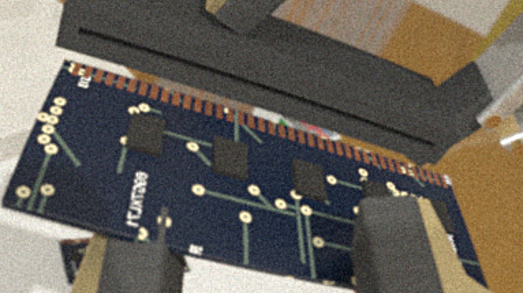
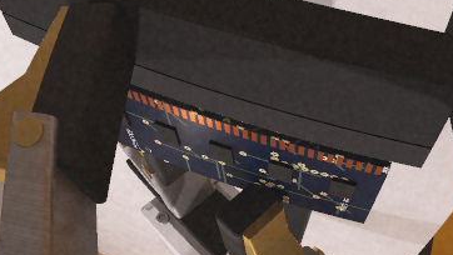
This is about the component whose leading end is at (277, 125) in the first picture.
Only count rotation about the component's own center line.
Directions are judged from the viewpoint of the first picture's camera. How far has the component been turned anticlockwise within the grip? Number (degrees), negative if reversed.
-25
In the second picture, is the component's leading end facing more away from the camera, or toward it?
toward
